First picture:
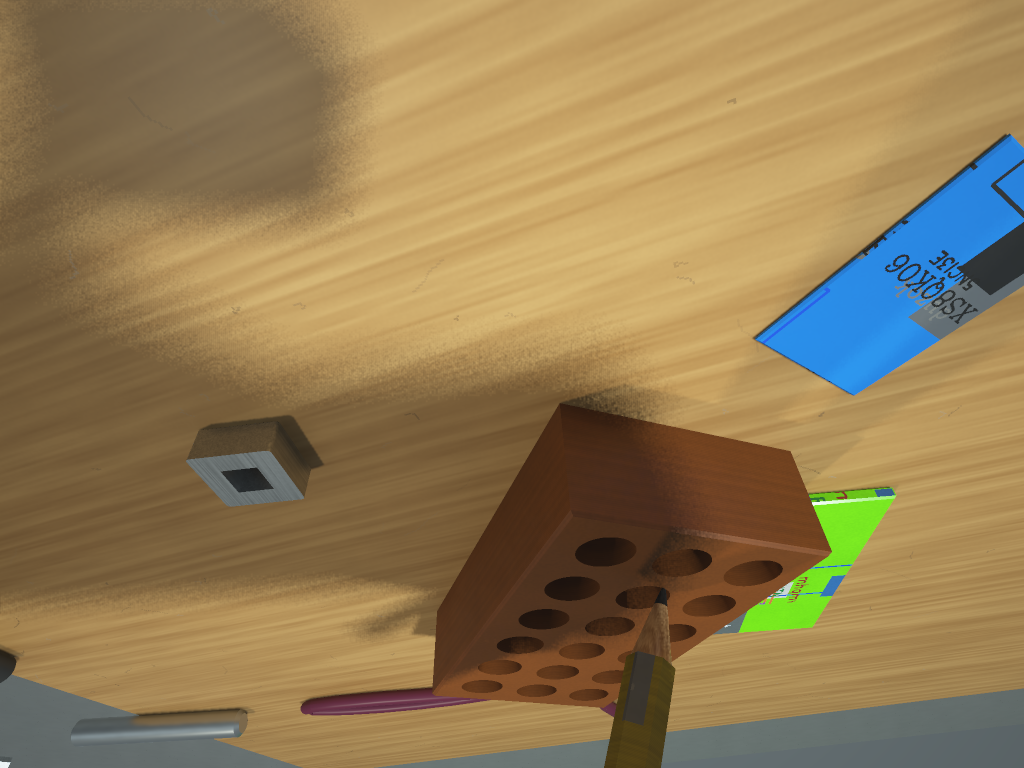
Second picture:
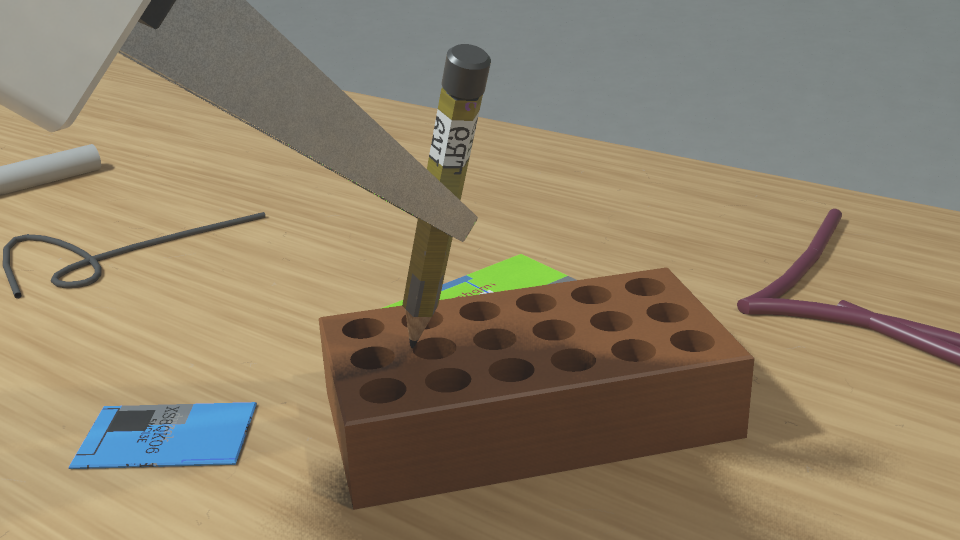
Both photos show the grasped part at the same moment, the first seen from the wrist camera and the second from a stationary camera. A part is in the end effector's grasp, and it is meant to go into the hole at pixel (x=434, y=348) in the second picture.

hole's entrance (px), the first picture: [642, 597]
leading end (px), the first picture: [663, 589]
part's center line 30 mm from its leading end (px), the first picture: [640, 721]
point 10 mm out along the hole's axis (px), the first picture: [649, 638]
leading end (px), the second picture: [412, 347]
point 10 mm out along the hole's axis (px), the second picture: [432, 319]
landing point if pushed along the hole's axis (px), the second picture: [412, 347]
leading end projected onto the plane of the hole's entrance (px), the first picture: [663, 587]
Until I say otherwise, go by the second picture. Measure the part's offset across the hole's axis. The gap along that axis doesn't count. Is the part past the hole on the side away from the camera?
Yes
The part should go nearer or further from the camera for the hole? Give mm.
Nearer, 1.1 mm.
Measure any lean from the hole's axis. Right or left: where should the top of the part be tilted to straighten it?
left
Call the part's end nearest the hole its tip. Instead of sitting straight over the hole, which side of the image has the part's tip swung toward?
Left
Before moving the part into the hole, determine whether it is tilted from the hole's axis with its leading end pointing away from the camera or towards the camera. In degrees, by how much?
away, 16.9°
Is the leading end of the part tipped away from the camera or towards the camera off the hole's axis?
away
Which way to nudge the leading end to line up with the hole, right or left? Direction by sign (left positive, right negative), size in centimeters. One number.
-0.67
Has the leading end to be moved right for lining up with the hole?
yes
